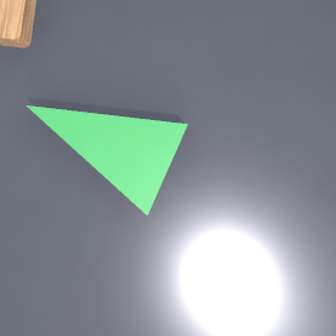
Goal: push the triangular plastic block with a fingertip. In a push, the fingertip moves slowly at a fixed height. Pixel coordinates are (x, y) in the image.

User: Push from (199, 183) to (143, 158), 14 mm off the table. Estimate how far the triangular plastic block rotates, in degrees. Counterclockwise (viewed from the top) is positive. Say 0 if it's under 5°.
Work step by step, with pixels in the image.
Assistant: In the image, it goes mostly left.
The center of mass is at (121, 148).
The push's line passes through the center of mass.
Pushing left, through the center of mass, slides it with almost no turn.
Answer: 0
